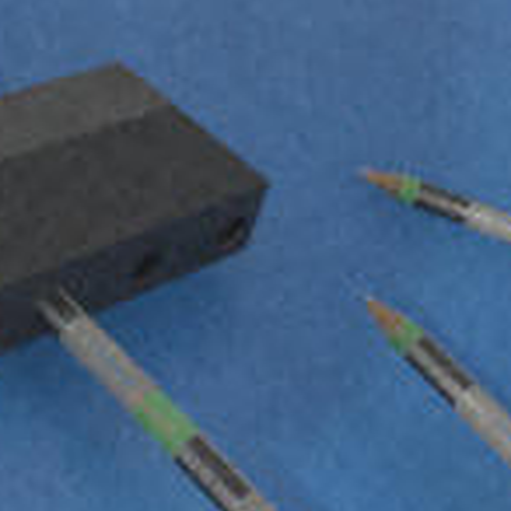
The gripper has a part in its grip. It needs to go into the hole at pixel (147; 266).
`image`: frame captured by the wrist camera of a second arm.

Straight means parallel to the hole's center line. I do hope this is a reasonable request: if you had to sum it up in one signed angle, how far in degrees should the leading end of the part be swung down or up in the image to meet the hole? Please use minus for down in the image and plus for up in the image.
-2°
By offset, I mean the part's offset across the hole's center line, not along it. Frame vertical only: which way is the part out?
Toward the top
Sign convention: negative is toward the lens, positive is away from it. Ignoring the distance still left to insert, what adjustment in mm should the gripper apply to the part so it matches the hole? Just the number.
-30
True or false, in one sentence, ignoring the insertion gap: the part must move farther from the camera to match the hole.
False, it must not move farther from the camera.
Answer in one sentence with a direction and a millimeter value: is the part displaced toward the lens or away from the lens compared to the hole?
It is displaced 30 mm away from the lens.
